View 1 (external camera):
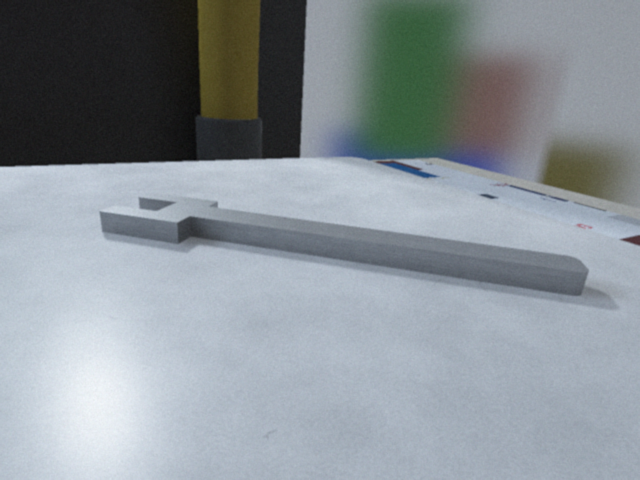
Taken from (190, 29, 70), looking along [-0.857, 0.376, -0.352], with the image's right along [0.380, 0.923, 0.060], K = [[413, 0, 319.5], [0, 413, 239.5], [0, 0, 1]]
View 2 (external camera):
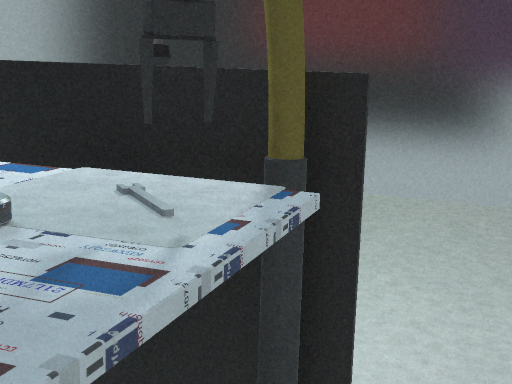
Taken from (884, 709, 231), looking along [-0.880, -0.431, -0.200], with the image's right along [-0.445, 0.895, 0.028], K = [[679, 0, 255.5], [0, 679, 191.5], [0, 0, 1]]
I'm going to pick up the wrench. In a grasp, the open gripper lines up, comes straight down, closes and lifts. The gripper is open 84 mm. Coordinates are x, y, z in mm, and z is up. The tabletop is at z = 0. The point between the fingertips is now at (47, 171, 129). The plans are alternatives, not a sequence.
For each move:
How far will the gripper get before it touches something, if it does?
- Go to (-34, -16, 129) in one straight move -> All the way
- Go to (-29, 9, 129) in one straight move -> All the way
